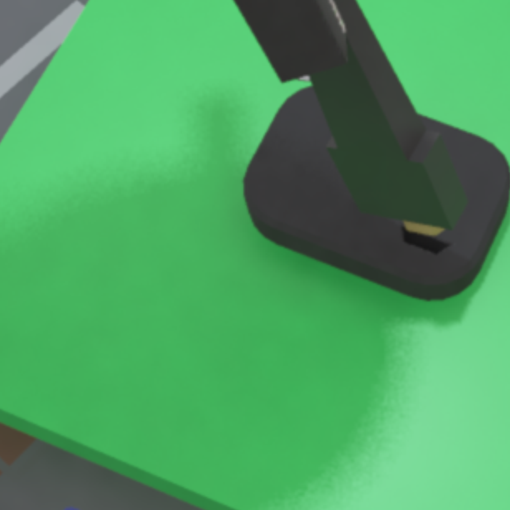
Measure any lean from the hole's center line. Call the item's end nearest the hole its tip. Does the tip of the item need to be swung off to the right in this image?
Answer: No.

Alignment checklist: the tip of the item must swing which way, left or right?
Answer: left

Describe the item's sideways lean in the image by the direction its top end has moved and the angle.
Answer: Left, 18°

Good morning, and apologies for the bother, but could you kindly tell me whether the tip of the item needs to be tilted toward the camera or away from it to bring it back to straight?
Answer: Away
